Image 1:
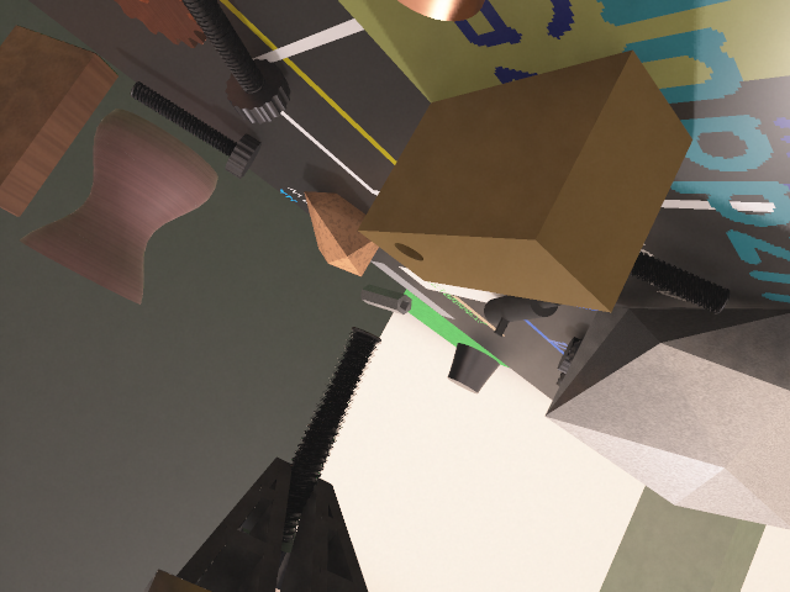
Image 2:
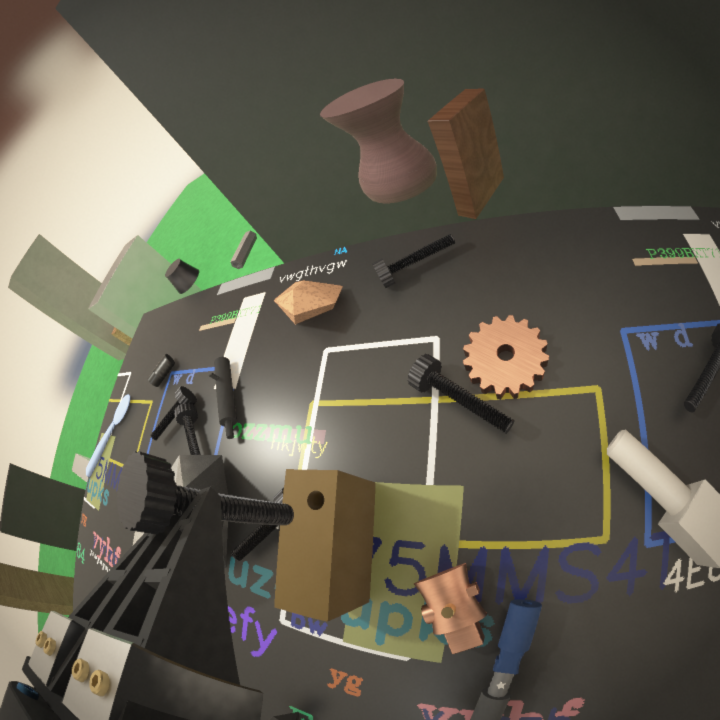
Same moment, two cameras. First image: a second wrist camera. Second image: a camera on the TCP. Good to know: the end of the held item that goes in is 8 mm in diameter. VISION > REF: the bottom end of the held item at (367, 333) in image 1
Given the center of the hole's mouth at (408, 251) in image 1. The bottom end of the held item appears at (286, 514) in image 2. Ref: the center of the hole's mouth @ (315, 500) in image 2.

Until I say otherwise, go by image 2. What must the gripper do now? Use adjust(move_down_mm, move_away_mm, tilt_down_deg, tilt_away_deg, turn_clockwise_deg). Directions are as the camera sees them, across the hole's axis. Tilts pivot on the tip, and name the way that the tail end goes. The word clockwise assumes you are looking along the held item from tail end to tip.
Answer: adjust(-7.1, 3.9, -2, -4, 0)
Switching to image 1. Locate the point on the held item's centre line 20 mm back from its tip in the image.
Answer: (331, 412)
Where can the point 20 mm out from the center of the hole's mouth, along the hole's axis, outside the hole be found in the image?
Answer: (371, 320)
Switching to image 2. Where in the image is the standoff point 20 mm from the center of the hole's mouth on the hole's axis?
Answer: (286, 495)
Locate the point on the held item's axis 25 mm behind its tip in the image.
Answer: (229, 508)
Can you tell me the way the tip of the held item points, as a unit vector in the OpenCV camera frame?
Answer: [0.48, 0.41, 0.77]
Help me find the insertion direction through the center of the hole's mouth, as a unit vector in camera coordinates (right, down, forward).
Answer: [0.41, 0.45, 0.80]
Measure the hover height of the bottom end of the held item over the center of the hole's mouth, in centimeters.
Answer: 2.4
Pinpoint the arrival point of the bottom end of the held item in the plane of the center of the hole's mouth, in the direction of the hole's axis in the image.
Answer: (321, 518)
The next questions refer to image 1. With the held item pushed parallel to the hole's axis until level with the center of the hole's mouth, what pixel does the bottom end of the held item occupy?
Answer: (415, 245)
